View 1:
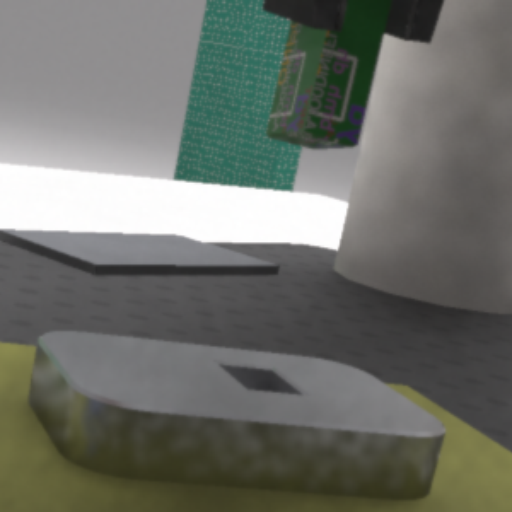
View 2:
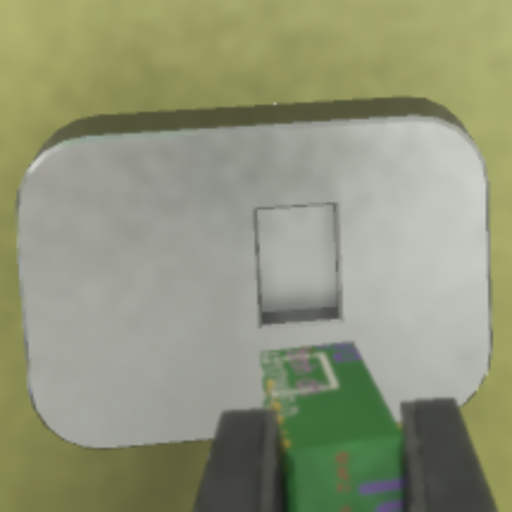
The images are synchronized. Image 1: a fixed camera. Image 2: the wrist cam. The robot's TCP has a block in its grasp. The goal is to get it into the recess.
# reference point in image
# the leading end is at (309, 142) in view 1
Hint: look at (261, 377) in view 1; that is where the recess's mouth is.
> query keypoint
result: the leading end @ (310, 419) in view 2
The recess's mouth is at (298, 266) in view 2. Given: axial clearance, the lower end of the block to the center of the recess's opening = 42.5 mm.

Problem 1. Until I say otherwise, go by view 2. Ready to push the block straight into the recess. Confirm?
Not yet. Swing the block's tail end 5° left and 8° away from the camera, pivoting on its leading end. Then guide it straight in.
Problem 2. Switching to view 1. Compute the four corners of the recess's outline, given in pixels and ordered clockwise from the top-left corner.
(216, 361), (272, 367), (308, 395), (249, 389)
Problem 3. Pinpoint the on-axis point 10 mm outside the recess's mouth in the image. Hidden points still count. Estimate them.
(272, 324)
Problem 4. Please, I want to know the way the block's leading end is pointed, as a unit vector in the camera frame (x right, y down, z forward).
[-0.21, 0.97, 0.12]
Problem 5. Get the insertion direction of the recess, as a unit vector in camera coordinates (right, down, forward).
[-0.17, 0.95, 0.28]
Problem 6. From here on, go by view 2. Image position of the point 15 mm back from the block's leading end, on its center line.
(329, 477)
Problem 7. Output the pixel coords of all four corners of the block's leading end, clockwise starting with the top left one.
(265, 354), (347, 345), (354, 483), (273, 495)
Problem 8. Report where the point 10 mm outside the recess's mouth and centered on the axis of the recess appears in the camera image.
(301, 295)
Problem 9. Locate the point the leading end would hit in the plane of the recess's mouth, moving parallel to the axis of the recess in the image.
(296, 266)
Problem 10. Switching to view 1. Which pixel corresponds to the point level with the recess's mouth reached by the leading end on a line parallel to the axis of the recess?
(259, 377)
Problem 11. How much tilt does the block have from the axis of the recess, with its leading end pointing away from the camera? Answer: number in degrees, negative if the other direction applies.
-10
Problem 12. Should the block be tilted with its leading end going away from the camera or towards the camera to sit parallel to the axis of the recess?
Away
